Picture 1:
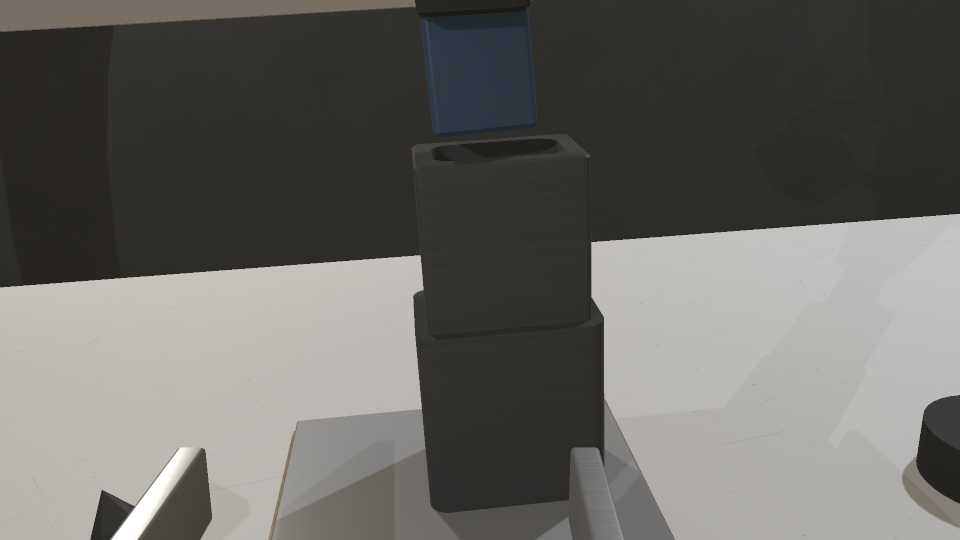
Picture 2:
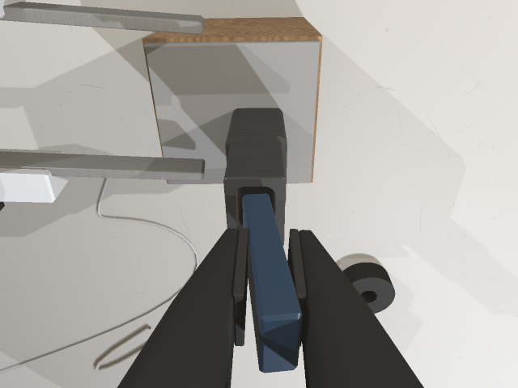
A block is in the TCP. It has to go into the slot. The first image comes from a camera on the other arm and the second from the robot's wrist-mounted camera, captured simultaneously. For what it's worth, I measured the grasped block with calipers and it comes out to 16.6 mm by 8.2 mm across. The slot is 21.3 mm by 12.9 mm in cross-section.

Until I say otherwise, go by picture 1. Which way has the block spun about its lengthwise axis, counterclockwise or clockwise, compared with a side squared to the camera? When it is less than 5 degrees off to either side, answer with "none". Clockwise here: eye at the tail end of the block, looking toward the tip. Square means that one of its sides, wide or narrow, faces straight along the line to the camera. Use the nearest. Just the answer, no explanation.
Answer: none
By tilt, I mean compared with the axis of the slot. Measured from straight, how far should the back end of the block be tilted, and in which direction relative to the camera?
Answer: 7°, toward the camera
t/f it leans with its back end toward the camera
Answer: false
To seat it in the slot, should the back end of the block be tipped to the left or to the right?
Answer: right
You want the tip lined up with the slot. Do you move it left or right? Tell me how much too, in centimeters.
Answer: 0.2 cm right
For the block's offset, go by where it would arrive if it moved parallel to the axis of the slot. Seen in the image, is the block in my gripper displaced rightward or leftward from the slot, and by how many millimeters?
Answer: Leftward, 2 mm
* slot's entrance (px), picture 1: (496, 149)
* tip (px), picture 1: (485, 131)
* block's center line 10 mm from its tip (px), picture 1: (478, 68)
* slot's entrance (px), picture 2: (255, 215)
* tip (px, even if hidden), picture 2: (255, 216)
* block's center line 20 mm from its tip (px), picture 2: (263, 256)
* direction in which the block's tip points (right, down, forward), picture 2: [-0.12, -0.48, 0.87]
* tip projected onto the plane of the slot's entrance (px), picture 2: (255, 210)
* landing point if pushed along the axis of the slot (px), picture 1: (485, 149)
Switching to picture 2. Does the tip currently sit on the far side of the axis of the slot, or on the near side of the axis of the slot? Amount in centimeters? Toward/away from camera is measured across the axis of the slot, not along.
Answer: 0.2 cm to the near side
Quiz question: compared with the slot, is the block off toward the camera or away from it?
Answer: Toward it
